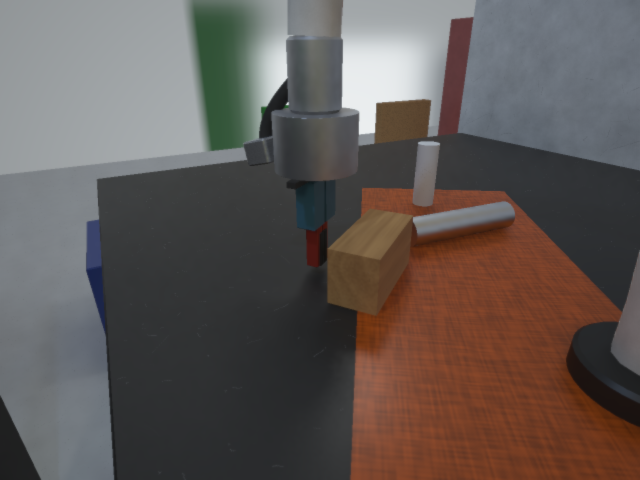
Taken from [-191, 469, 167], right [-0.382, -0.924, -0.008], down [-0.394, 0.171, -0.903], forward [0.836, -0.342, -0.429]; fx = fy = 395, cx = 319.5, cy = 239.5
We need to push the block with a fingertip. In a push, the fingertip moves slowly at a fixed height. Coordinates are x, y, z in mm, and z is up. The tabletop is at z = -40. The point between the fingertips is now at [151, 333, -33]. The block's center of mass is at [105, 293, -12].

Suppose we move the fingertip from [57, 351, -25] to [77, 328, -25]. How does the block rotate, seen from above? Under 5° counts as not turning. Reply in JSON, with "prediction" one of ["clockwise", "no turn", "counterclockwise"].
{"prediction": "no turn"}
